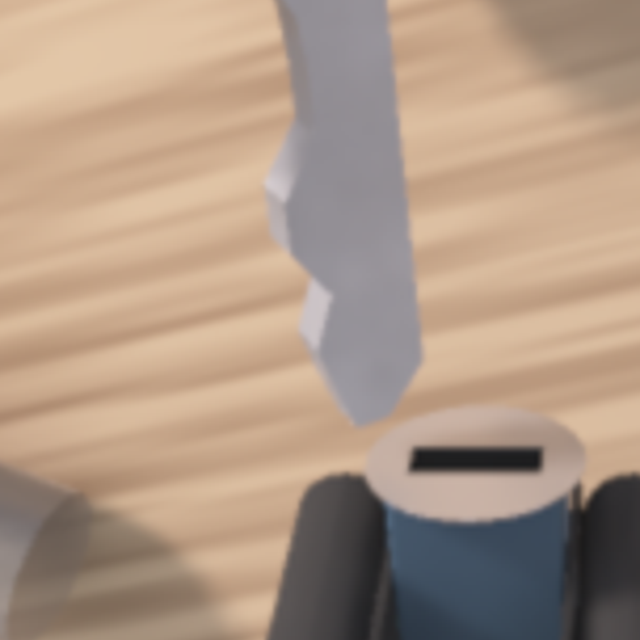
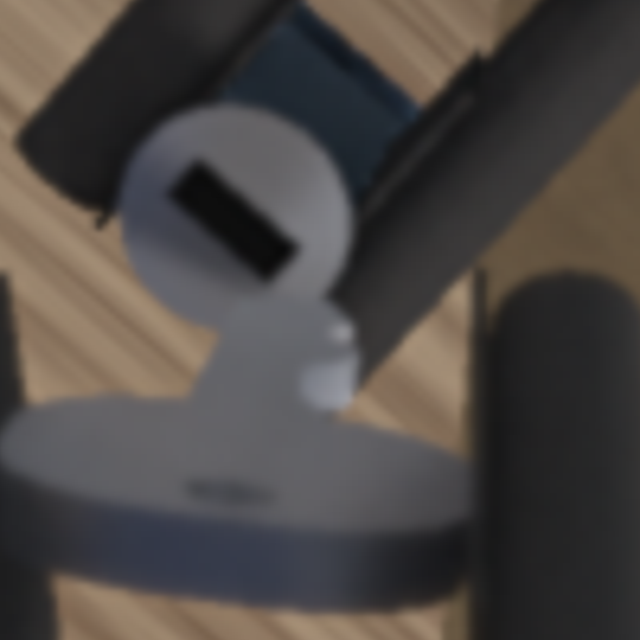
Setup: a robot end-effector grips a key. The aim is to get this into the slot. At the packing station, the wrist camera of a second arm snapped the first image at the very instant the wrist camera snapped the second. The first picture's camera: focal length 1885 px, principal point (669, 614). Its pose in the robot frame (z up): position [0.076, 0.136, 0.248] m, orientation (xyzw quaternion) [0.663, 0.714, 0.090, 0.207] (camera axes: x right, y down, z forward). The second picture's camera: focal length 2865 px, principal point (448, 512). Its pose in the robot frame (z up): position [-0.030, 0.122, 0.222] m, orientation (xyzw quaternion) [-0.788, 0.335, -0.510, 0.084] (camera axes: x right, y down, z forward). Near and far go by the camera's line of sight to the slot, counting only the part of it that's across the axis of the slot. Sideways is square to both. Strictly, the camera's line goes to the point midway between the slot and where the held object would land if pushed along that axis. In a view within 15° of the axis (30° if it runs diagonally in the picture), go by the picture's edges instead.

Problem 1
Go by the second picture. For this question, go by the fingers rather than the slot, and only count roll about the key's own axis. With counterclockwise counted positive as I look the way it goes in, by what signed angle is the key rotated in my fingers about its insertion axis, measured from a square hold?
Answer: -8°
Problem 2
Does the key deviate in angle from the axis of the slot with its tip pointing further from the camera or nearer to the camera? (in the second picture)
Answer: further
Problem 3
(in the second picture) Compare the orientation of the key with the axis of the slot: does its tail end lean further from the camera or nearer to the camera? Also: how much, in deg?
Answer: nearer, 7 deg
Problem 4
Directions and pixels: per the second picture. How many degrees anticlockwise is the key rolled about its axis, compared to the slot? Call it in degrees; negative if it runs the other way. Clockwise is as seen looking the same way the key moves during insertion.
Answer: 34
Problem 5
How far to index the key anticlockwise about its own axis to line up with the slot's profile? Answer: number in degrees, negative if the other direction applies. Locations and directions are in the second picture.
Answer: -34
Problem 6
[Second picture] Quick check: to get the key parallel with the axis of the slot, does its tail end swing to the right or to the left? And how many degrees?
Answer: left, 1 deg
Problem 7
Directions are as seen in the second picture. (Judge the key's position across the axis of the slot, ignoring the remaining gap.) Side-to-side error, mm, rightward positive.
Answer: 6.3 mm
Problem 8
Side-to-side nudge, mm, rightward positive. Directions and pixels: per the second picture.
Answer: -6.3 mm
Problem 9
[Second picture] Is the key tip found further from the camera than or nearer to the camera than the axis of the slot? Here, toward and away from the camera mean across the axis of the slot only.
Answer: further
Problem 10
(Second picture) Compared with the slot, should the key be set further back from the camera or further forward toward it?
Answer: Further forward
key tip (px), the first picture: (364, 412)
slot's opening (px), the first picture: (476, 461)
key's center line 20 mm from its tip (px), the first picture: (323, 104)
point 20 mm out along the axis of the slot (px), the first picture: (454, 142)
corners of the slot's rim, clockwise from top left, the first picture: (412, 447), (544, 447), (541, 475), (406, 475)
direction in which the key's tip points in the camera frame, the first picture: [-0.01, 0.73, 0.68]
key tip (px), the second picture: (305, 318)
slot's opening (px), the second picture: (233, 221)
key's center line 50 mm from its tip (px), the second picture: (217, 548)
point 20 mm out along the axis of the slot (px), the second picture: (165, 318)
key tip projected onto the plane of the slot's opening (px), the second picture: (313, 304)
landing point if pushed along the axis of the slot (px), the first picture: (368, 456)
